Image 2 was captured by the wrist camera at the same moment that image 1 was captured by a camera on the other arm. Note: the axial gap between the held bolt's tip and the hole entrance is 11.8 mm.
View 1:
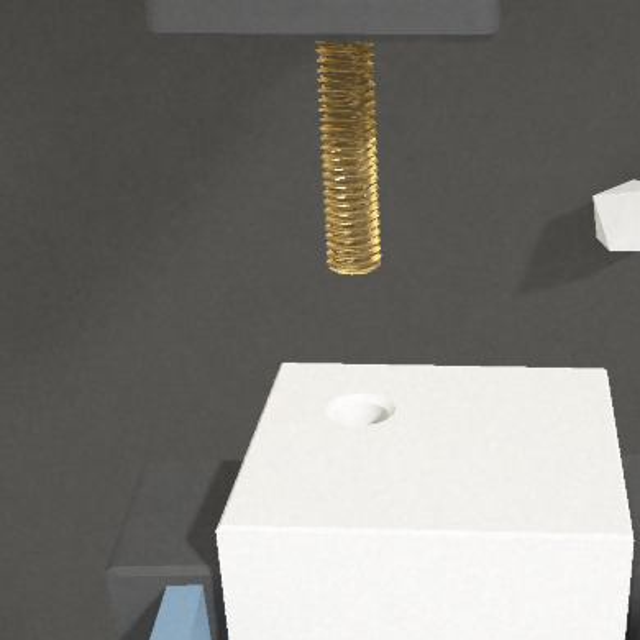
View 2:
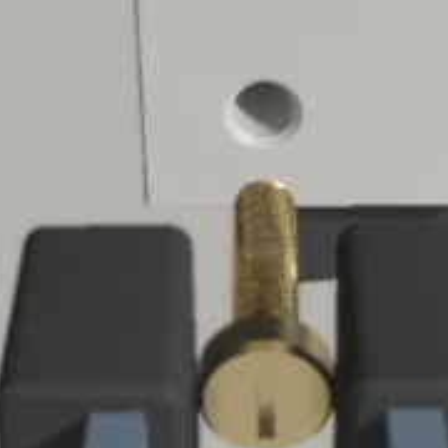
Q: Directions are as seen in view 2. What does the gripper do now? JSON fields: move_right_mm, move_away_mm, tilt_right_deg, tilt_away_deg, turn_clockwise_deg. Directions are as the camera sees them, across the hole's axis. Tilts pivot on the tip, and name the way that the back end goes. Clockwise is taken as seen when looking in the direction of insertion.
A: {"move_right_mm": 0.0, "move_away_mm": 0.0, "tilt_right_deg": 0, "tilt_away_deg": 0, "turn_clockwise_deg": 0}
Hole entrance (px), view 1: (360, 409)
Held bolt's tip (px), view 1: (354, 265)
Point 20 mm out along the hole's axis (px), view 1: (349, 153)
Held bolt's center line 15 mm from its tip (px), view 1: (344, 51)
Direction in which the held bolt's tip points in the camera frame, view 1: [0.00, 0.86, 0.50]
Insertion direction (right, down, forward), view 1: [0.00, 0.86, 0.50]
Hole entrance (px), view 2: (263, 113)
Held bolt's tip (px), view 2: (264, 204)
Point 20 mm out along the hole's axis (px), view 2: (265, 277)
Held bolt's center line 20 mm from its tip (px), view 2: (266, 399)
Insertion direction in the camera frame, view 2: [-0.01, -0.57, 0.82]
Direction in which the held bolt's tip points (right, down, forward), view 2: [-0.01, -0.57, 0.82]
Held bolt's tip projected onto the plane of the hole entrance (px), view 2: (263, 113)
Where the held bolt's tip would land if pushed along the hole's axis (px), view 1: (360, 409)
